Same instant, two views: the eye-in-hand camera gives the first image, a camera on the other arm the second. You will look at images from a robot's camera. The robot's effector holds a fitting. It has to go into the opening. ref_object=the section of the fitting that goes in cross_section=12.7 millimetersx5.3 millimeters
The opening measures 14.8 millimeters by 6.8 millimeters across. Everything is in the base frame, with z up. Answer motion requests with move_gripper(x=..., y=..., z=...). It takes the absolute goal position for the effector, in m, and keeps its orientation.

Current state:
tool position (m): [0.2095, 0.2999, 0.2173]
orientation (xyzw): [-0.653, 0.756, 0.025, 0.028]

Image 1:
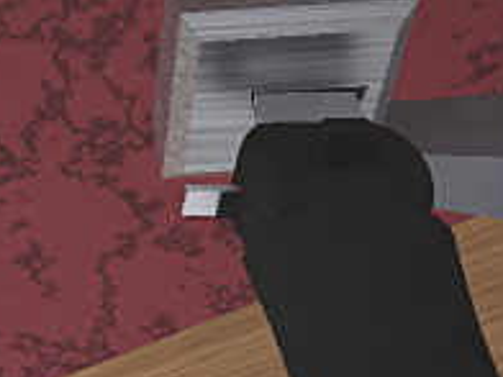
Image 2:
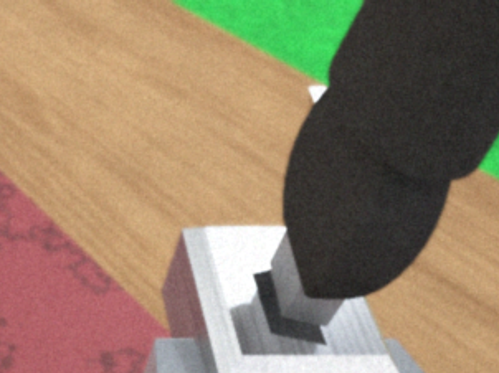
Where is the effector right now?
[0.2095, 0.2999, 0.2173]
